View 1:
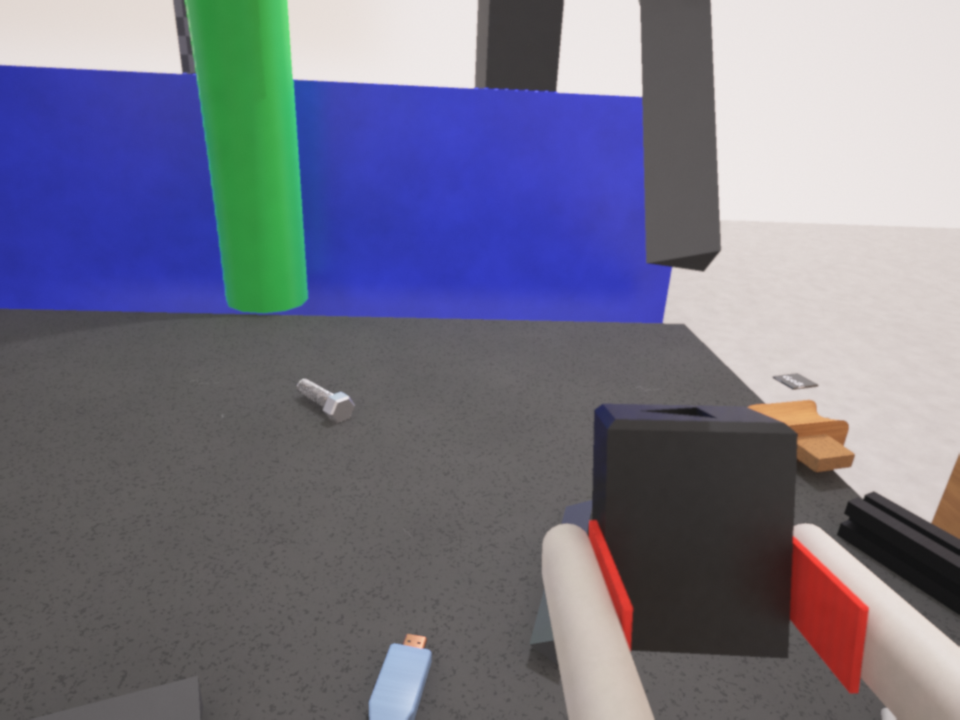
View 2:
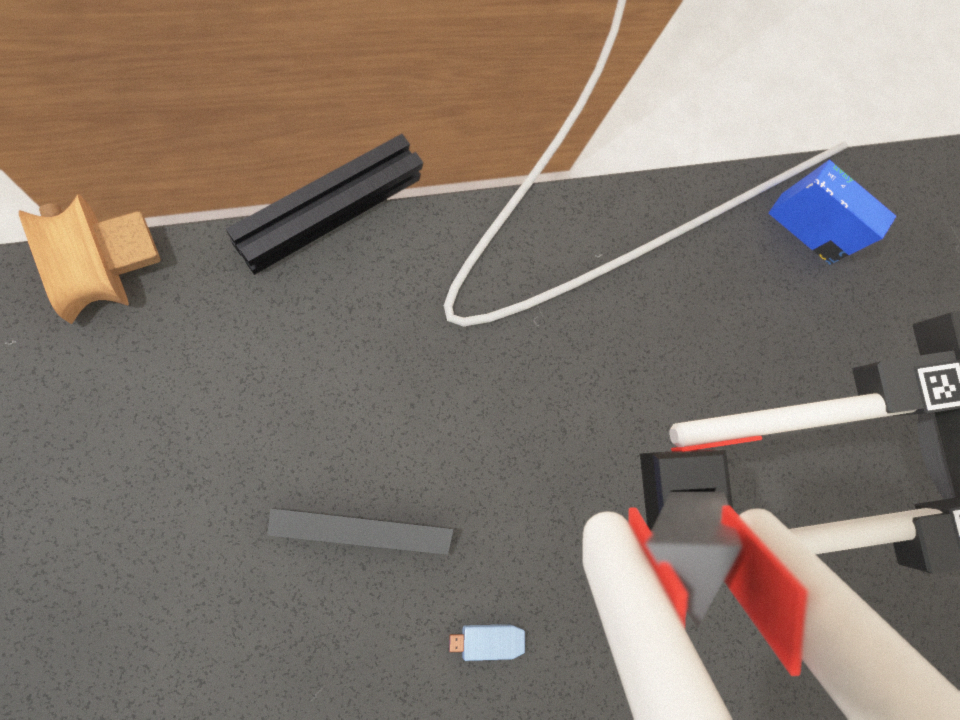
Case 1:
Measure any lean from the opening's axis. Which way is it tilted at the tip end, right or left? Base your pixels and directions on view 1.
right

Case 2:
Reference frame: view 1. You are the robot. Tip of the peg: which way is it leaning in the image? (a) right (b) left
a

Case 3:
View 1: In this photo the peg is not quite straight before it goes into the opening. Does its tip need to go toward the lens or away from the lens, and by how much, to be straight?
Away from the lens, 11°

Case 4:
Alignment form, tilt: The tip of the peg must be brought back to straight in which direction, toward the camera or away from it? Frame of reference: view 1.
The tip must be brought back 11° away from the camera.

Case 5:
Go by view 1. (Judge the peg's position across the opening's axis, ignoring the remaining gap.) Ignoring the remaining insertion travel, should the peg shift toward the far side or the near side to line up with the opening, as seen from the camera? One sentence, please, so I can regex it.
It should shift toward the near side.

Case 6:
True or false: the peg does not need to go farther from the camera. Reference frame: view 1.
True
